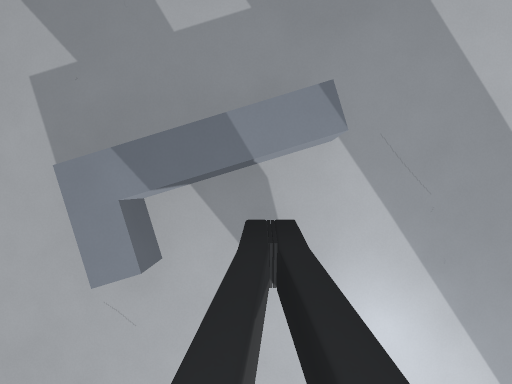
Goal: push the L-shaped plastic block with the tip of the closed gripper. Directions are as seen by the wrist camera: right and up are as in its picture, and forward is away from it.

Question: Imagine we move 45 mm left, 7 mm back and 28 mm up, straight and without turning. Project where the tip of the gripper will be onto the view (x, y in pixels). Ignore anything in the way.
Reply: [167, 178]

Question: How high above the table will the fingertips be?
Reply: 14 mm

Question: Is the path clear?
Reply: No

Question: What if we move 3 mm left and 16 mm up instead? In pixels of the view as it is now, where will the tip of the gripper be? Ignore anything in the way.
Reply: [263, 204]
